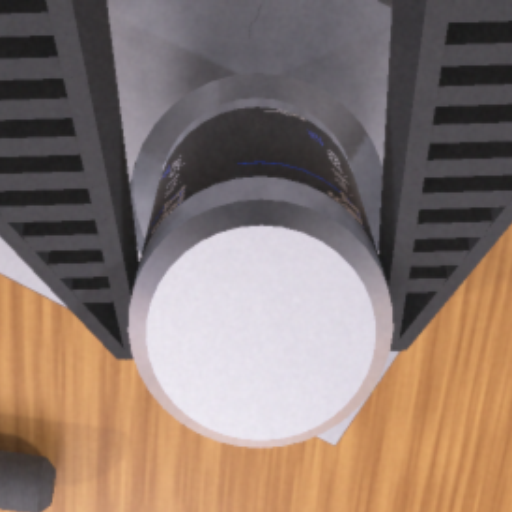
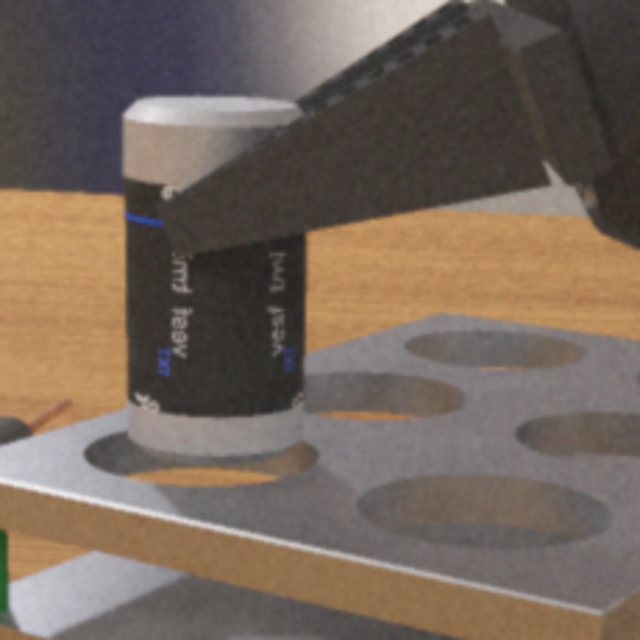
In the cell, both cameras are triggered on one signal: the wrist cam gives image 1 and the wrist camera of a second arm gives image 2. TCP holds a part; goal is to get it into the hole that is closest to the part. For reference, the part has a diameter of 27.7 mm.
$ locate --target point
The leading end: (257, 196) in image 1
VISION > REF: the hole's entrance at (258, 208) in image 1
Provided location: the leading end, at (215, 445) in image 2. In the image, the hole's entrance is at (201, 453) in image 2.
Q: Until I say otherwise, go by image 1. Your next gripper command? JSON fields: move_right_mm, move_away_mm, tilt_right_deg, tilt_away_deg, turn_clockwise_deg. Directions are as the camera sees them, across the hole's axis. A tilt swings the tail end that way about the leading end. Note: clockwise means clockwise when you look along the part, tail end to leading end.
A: {"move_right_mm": 0.1, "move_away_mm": 2.2, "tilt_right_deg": 0, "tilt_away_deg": 0, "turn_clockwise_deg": 0}
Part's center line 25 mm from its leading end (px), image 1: (258, 253)
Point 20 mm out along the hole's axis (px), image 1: (260, 253)
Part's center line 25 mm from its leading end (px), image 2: (216, 286)
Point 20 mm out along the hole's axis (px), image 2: (201, 327)
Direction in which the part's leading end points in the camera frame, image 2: [-0.03, 0.93, 0.35]
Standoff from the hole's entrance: 0.13 cm
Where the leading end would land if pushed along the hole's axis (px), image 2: (215, 453)
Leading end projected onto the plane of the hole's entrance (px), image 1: (257, 193)
